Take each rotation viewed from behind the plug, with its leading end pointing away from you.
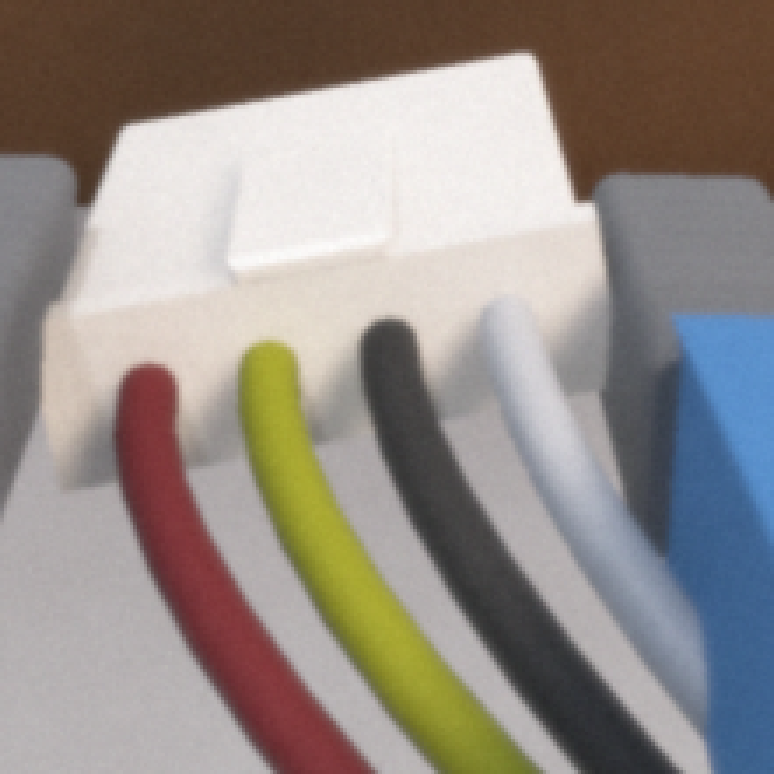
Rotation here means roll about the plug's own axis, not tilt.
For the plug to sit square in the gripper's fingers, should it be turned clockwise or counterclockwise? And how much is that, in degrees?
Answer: 13° clockwise
